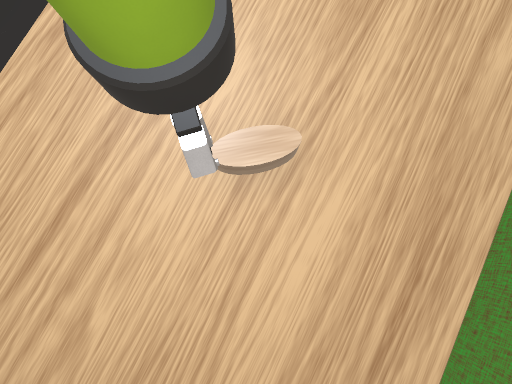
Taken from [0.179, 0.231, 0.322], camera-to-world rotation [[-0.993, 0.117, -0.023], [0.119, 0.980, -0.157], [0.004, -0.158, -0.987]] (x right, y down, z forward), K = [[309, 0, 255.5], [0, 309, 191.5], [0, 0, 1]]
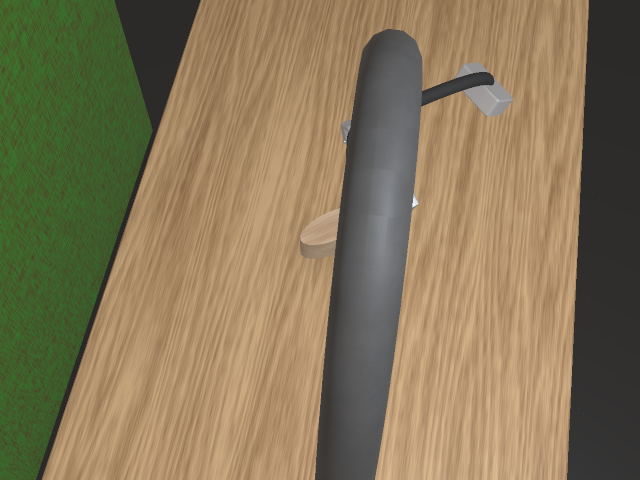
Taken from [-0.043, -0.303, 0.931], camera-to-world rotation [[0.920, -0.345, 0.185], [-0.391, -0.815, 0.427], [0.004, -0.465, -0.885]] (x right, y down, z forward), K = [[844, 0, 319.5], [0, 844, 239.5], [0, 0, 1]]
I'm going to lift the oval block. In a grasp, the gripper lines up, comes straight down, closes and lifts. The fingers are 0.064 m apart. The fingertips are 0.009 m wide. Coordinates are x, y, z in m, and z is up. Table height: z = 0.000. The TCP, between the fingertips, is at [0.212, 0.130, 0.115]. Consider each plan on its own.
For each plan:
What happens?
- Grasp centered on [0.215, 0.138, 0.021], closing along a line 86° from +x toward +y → A finger catches its edge, and pushes it aside.
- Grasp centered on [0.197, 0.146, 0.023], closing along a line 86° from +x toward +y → It's held firmly, and lifts cleanly.
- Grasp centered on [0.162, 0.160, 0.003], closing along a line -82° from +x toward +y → A finger hits the oval block on the way in.
